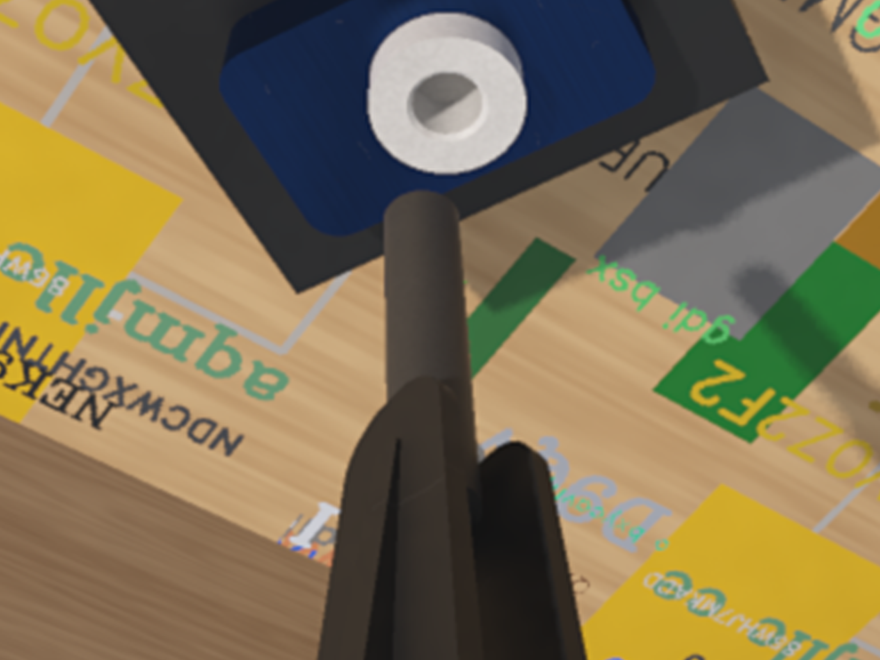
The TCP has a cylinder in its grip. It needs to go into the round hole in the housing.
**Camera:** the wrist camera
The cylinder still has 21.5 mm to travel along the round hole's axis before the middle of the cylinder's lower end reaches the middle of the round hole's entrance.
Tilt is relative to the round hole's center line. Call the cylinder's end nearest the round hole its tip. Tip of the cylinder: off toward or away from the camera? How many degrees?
Toward, 5°

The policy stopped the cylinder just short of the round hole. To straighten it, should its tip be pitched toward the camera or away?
Its tip should be pitched away from the camera.

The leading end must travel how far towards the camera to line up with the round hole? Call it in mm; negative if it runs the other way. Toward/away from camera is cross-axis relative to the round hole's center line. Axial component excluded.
2.0

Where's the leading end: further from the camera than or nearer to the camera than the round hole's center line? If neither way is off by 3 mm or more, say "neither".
neither

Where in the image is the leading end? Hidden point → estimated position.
x=421, y=214

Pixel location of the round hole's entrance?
x=447, y=106

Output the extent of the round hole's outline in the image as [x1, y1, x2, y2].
[412, 75, 483, 136]

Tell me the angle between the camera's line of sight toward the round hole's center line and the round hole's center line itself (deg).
30 deg

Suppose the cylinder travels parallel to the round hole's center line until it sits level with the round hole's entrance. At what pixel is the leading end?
x=419, y=121

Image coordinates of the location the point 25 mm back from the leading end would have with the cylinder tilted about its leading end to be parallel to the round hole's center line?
x=423, y=352
